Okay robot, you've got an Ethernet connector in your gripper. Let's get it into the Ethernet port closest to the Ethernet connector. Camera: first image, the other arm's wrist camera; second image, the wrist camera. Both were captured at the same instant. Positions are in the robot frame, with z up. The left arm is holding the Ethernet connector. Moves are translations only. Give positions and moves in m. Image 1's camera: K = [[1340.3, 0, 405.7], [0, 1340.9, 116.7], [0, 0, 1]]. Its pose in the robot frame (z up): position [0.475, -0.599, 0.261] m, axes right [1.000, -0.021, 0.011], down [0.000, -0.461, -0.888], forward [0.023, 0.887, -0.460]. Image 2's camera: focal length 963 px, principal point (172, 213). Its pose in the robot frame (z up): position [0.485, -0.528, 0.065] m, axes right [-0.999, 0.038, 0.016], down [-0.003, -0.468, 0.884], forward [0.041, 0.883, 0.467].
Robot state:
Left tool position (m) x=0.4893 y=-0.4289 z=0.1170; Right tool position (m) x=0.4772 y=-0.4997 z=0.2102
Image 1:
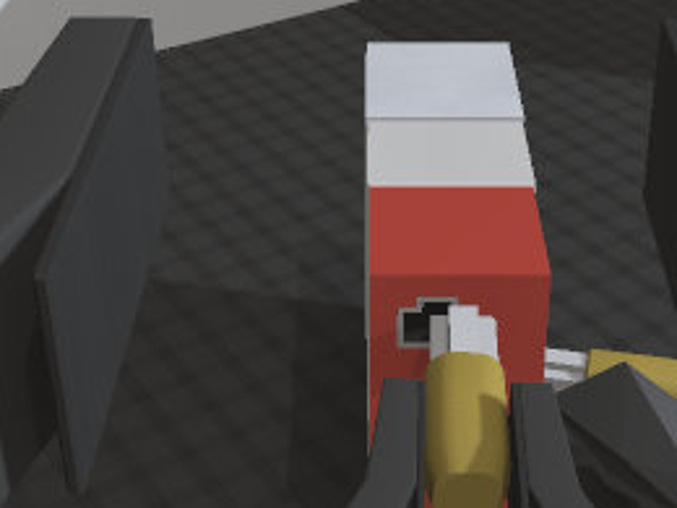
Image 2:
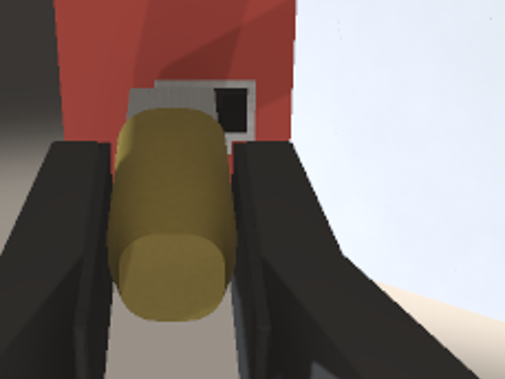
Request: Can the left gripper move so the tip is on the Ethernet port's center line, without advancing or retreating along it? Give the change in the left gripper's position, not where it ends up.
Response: x=-0.0046 y=0.0000 z=0.0004
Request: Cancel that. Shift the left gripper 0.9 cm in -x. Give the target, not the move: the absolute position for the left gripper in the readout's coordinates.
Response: x=0.4803 y=-0.4289 z=0.1170
